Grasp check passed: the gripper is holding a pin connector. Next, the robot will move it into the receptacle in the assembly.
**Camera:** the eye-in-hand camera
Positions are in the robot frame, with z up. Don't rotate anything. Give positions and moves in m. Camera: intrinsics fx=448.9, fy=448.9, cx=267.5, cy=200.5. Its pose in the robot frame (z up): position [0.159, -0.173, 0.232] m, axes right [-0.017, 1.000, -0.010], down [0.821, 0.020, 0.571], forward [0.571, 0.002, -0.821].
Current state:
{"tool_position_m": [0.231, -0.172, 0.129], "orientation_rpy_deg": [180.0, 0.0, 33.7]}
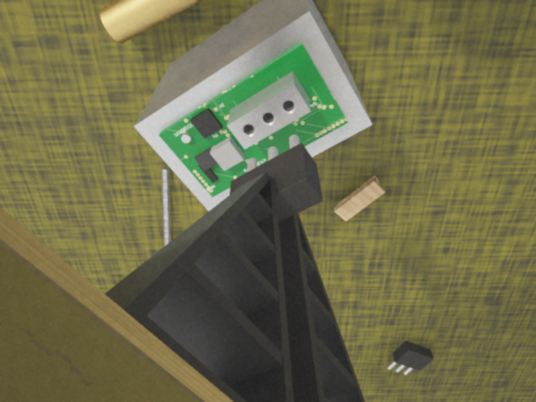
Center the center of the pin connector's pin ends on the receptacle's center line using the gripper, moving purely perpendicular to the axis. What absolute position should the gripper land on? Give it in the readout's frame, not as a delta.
[0.225, -0.174, 0.129]
